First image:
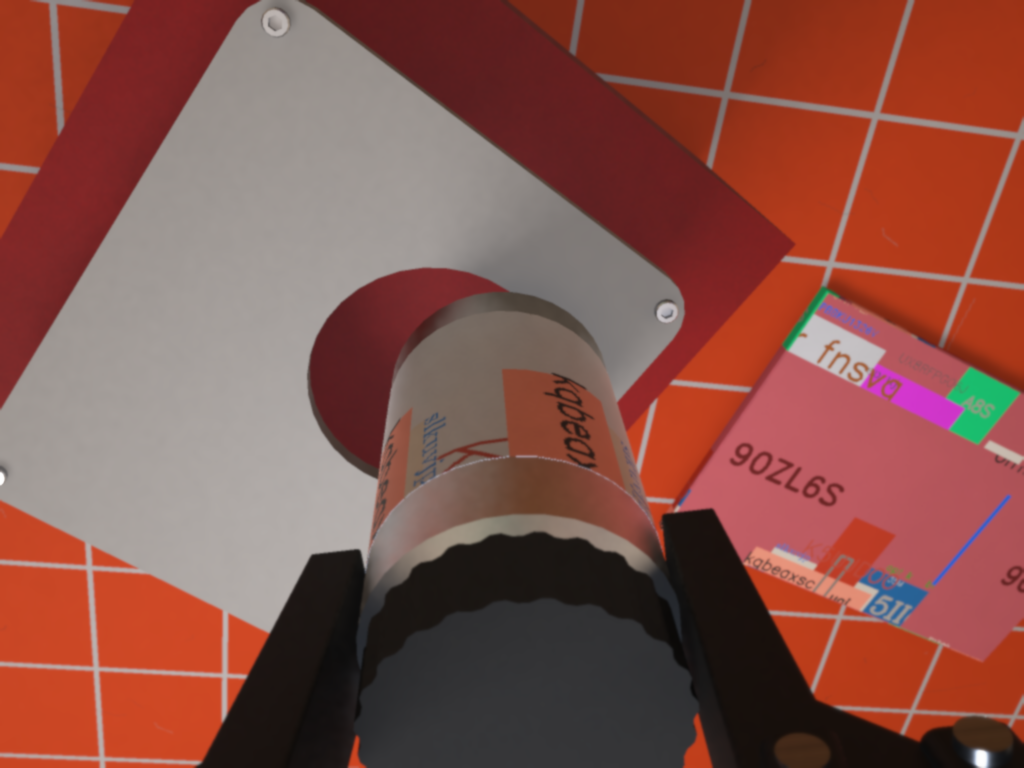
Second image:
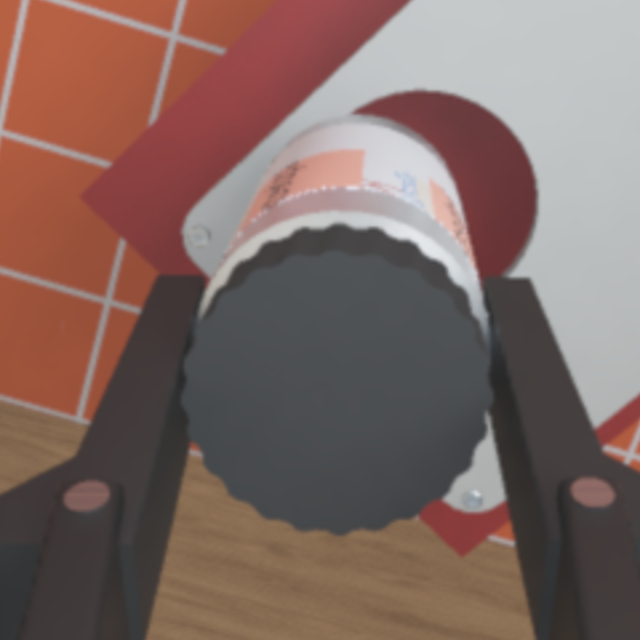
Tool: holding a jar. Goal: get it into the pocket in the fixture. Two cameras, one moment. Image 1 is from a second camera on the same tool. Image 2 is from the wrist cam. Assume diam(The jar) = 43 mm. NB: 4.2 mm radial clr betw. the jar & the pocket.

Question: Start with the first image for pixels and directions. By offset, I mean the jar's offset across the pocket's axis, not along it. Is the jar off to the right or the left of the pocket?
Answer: It's off to the right.
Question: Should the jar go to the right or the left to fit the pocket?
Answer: It should go to the left.
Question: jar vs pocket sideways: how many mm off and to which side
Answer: 13.5 mm, right
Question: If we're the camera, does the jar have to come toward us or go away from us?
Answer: away from us
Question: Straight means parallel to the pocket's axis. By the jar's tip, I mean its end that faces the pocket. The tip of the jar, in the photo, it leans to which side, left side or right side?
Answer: right
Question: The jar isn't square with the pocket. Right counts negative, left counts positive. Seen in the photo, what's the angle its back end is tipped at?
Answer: 2°
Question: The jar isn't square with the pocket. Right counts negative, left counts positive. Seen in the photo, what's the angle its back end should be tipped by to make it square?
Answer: -2°
